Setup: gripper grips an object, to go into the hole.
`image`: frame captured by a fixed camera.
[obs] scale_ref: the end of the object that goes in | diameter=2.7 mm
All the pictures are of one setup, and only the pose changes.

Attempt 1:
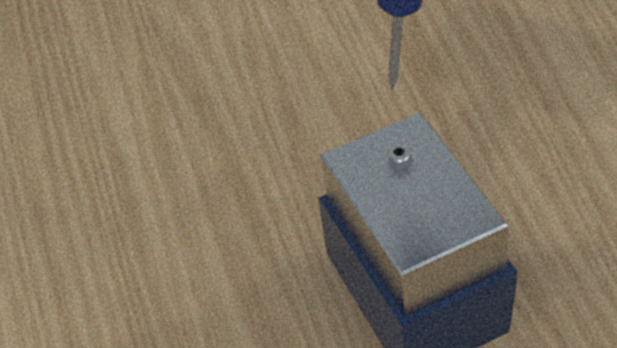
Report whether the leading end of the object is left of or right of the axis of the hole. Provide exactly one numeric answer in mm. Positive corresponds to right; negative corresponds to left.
-0.5
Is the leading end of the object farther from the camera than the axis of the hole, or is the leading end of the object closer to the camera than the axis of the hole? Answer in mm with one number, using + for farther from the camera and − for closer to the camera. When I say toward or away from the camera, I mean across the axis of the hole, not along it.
2.7
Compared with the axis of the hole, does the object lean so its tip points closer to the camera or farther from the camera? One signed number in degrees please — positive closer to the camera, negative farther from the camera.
1
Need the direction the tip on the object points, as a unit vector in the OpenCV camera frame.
[-0.08, 0.55, 0.83]

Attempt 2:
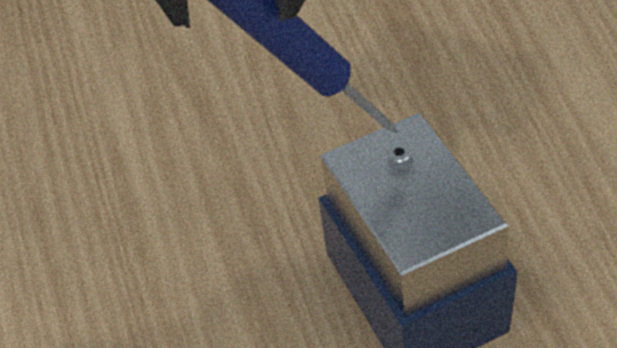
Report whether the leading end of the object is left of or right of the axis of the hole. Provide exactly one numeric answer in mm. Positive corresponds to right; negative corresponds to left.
0.0
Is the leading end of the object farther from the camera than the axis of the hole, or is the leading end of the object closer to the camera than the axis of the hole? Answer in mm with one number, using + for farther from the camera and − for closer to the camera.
0.0
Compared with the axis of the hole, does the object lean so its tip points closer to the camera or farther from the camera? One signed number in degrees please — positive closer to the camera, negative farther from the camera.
-5
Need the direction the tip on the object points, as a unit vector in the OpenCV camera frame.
[0.57, 0.34, 0.75]

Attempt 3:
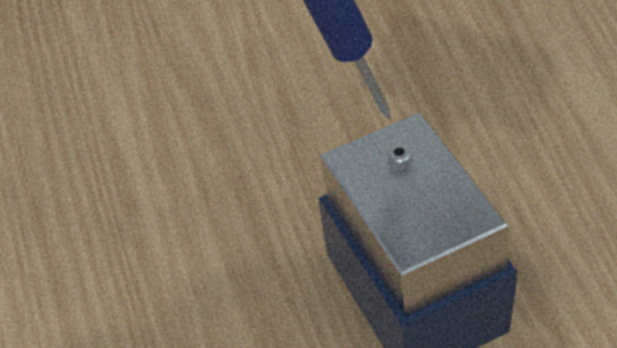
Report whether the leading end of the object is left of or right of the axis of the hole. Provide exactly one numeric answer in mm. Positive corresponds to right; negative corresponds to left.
-1.8
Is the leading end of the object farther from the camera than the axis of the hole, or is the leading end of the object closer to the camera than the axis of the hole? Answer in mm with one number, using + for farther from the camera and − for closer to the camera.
0.3
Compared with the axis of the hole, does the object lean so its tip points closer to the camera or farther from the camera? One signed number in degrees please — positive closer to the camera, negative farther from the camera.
-1
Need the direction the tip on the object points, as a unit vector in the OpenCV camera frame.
[0.32, 0.47, 0.82]
